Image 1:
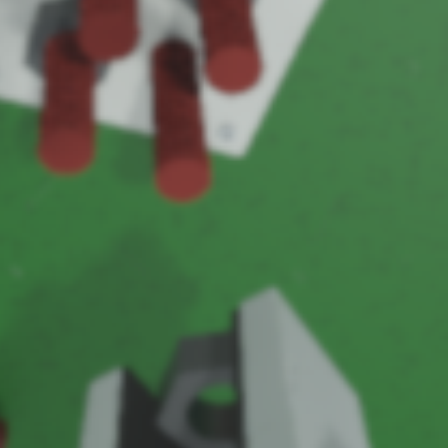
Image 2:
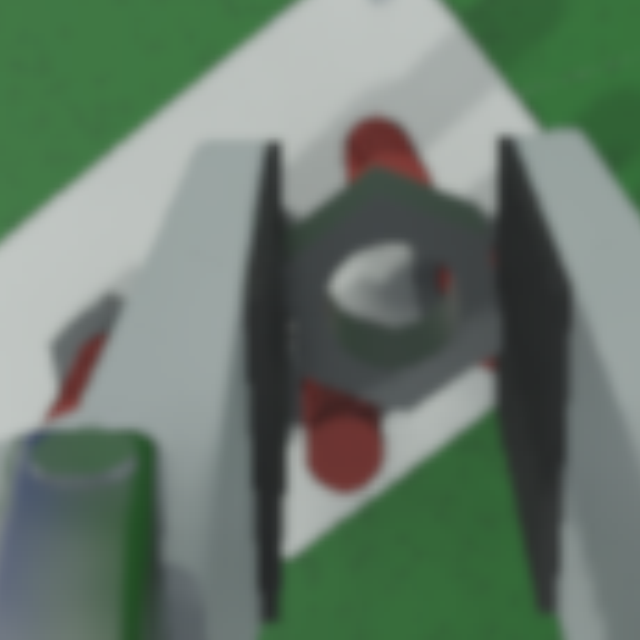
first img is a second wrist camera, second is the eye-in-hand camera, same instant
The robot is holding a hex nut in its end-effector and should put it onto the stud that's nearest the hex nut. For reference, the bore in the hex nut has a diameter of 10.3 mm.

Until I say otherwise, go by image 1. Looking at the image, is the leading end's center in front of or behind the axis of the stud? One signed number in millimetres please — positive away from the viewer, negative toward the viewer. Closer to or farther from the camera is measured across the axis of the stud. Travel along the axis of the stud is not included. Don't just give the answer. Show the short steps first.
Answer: Leading end at (222, 375), stud at (183, 181)
Gap along the axis ≈ 45.0 mm
Pushed straight on, it lands at (200, 178)
Its miss has a component of 1.1 px toward the viewer
Scale that way ≈ 4.62 px/mm
Offset = 1.1 / 4.62 = 0.2 mm
Answer: -0.2
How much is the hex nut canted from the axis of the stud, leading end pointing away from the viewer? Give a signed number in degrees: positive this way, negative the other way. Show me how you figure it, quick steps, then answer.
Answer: If it were straight, the hex nut would be seen about 48° from end-on
It's seen about 39° from end-on
Its tail end leans 48 - 39 = 9° toward the viewer, so its leading end points away from the viewer
Answer: +9
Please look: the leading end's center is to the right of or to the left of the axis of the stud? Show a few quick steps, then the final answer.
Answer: Leading end at (222, 375), stud at (183, 181)
Gap along the axis ≈ 45.0 mm
Pushed straight on, it lands at (200, 178)
Its miss has a component of 17.3 px to the right
Scale that way ≈ 5.93 px/mm
Offset = 17.3 / 5.93 = 2.9 mm
Answer: right
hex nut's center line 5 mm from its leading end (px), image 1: (222, 397)
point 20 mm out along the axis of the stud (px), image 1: (190, 260)
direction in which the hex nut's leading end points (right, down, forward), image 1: [-0.10, -0.66, 0.75]
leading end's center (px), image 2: (389, 268)
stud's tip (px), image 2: (392, 194)
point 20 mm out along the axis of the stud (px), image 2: (403, 227)
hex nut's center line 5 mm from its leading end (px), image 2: (392, 291)
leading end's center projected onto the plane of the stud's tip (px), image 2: (368, 185)
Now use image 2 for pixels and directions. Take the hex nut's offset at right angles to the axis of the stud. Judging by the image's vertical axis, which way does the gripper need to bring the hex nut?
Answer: Down
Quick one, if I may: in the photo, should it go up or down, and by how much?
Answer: Down, 1.1 mm
